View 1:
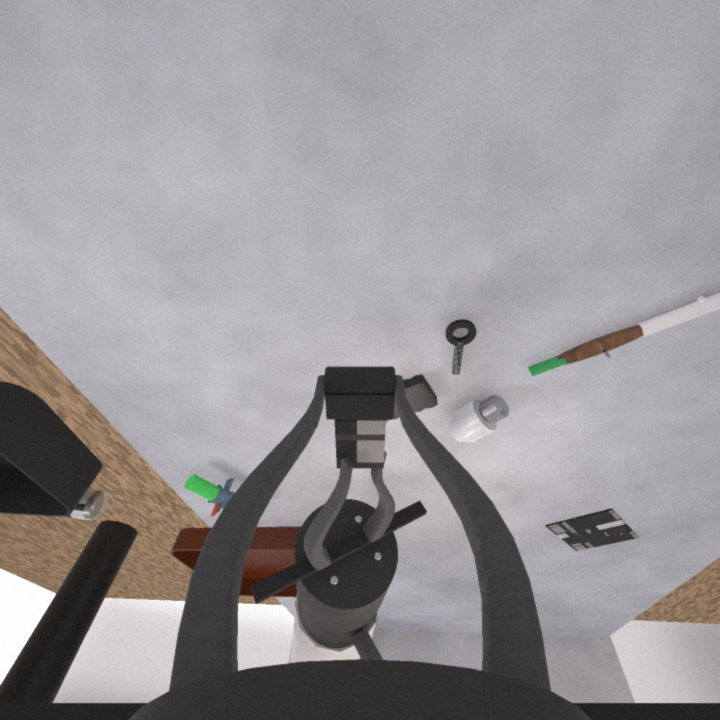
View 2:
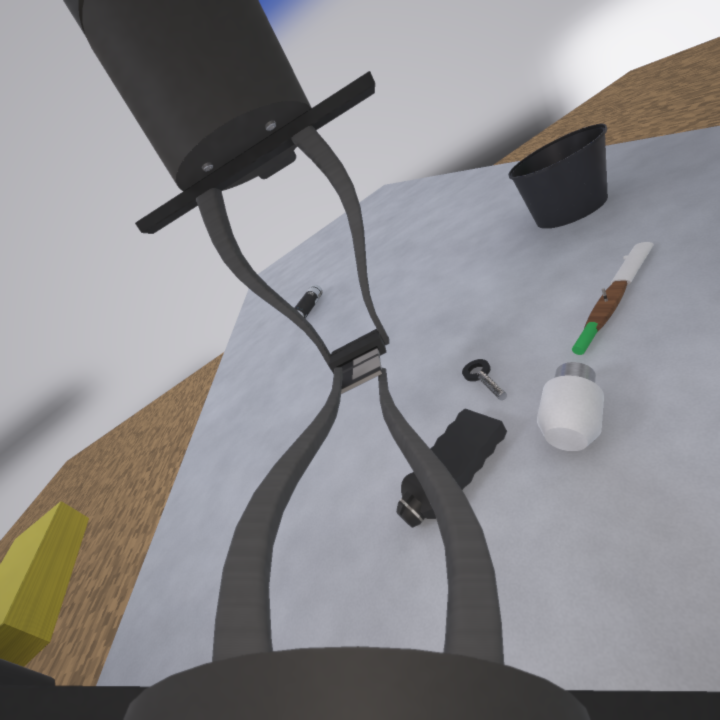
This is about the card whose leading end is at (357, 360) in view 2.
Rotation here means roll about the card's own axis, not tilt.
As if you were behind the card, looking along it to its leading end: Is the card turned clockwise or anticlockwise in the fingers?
anticlockwise

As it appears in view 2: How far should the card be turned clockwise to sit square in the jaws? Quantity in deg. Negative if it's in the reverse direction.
29
